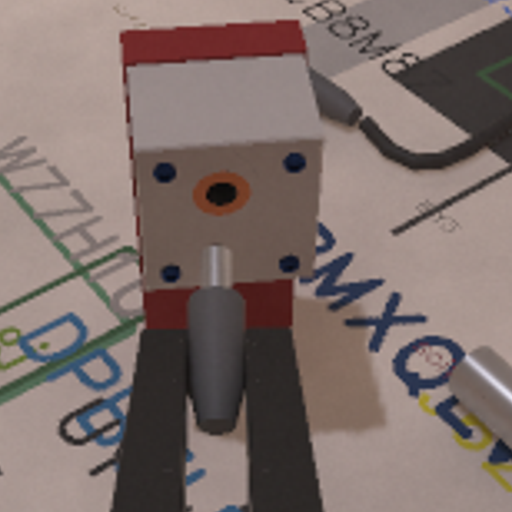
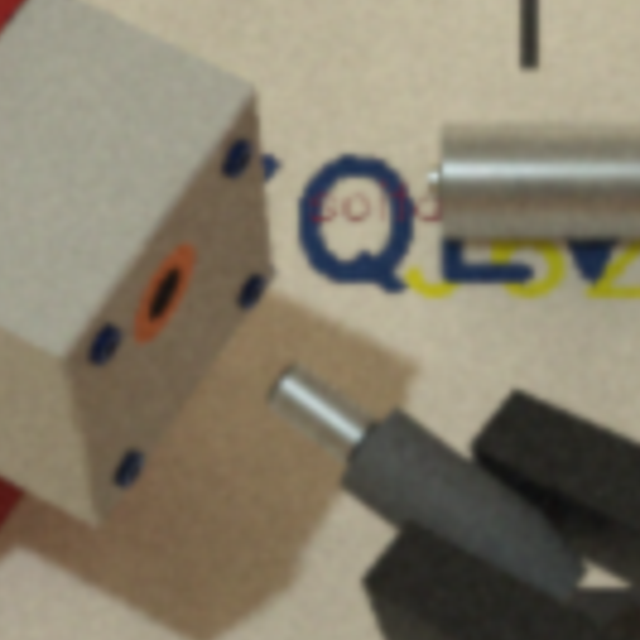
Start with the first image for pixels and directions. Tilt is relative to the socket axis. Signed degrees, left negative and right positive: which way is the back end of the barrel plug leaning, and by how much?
-7°
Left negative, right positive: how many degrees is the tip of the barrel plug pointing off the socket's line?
7°
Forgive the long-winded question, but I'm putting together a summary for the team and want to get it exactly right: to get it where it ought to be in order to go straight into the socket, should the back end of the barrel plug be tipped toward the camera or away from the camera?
Toward
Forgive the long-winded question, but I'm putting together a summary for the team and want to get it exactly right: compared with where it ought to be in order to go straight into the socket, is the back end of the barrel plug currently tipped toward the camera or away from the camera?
Away
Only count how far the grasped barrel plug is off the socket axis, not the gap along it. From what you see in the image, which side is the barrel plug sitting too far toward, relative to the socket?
The left
